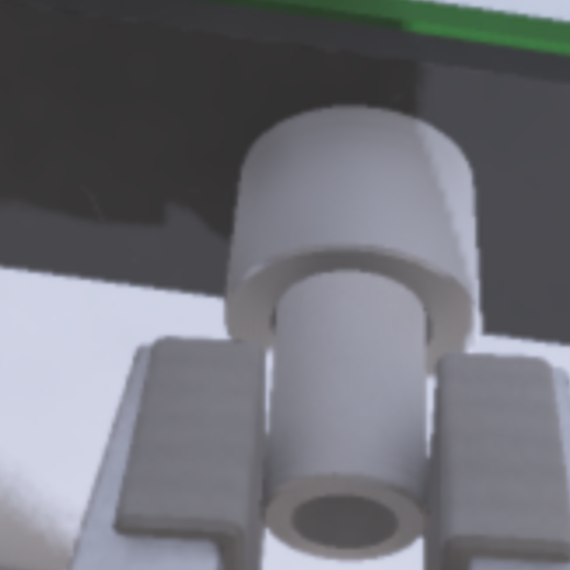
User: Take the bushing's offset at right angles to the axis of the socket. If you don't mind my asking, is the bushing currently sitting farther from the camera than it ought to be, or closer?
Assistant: closer
